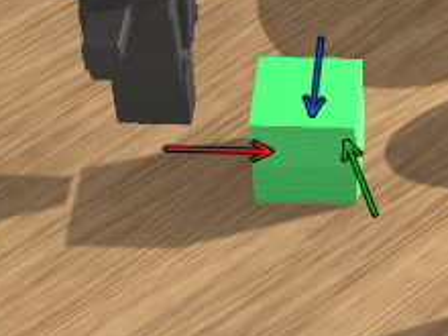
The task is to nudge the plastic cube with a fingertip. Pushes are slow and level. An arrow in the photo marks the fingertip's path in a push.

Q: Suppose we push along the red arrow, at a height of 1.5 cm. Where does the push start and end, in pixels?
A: From (166, 148) to (270, 151)

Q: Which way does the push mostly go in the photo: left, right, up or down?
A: right

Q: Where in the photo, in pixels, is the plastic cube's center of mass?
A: (308, 130)

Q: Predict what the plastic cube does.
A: It slides, and turns counterclockwise by about 10° (seen from above).
